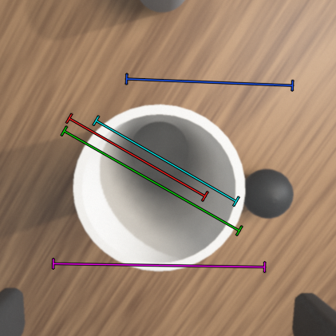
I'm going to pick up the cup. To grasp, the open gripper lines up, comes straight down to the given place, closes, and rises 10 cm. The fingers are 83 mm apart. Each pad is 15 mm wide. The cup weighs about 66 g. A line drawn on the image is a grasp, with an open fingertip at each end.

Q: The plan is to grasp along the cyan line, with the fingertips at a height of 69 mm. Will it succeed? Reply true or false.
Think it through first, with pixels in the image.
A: Open fingertips: (96, 120) and (236, 201)
Way in: clear.
The fingers overlap it by 42 mm from their tips.
Width at the pads: 66 mm
Once gripped, the pads press on it head-on.
Weight: about 66 g
Center of mass: (159, 164), 6 mm horizontally from the middle of where it's gripped
The pads can hold that.
Answer: true
